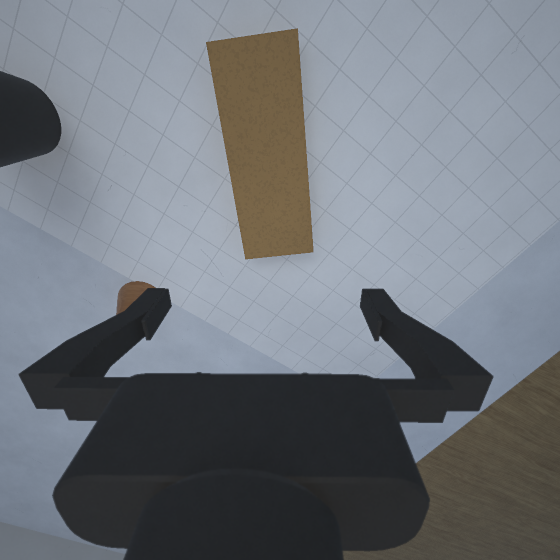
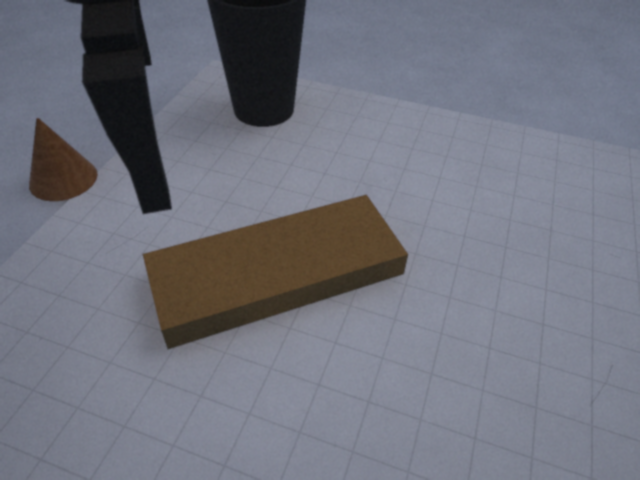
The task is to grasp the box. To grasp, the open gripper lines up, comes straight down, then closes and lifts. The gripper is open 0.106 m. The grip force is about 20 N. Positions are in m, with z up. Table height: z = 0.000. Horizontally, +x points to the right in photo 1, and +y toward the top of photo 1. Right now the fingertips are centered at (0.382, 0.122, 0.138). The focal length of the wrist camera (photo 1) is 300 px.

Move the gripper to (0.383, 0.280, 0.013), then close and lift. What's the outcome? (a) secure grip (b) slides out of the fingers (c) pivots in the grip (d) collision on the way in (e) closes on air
e

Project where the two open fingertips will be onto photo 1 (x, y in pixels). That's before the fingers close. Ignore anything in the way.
(194, 10) and (347, 9)

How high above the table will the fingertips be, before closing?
0.013 m

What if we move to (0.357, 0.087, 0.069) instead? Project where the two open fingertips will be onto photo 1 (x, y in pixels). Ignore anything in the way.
(174, 292) and (304, 293)

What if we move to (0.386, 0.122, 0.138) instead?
(176, 297) and (366, 297)

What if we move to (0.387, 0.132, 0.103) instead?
(193, 257) and (357, 257)

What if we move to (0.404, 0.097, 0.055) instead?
(234, 274) and (360, 274)
